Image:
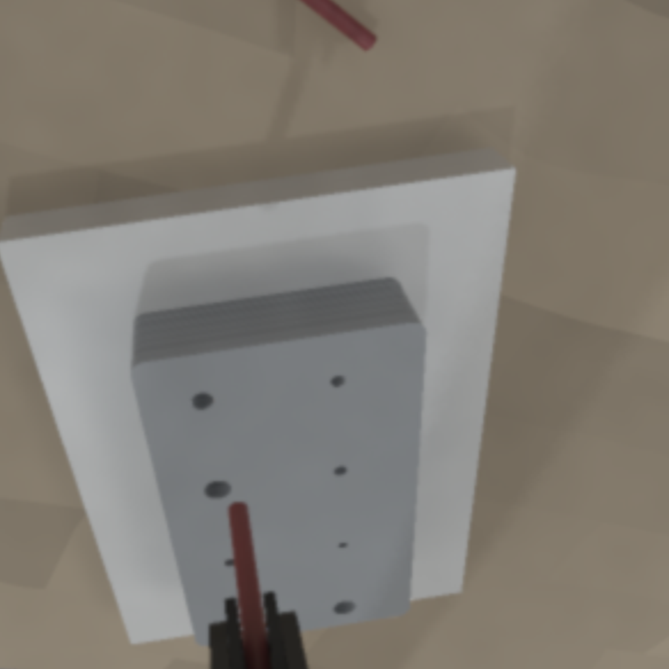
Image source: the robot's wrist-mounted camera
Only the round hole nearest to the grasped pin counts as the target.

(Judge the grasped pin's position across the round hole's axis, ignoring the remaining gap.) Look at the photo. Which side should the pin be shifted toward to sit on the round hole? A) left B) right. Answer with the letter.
A
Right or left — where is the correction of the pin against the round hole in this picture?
Left
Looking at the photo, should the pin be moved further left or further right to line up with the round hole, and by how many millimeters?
Further left, 5 mm
